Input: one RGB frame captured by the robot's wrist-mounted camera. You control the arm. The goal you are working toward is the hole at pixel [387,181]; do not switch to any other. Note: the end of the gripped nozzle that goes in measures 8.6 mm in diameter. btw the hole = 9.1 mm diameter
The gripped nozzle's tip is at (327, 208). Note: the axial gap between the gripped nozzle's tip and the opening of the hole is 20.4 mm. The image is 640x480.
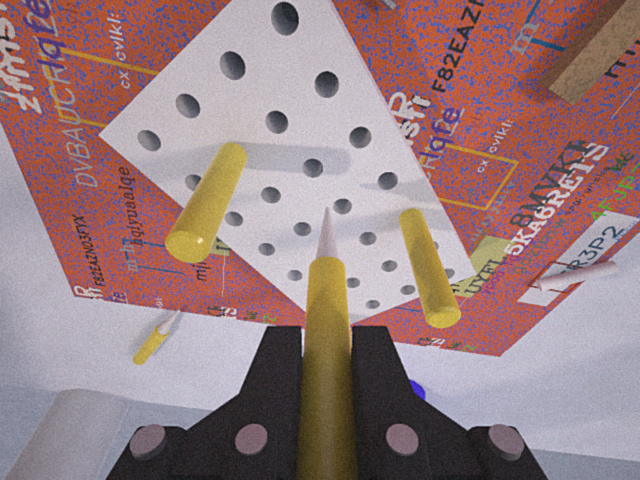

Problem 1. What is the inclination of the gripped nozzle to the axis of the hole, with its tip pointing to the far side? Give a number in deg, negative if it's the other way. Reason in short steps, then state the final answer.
If it were straight, the gripped nozzle would be seen about 34° from end-on
It's seen about 34° from end-on
Its back end leans 34 - 34 = 0°
=> 0
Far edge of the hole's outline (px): (388, 189)
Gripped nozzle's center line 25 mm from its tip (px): (327, 250)
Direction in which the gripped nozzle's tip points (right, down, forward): [0.00, -0.66, 0.75]
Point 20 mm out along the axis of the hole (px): (394, 206)
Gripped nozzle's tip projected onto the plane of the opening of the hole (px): (327, 182)
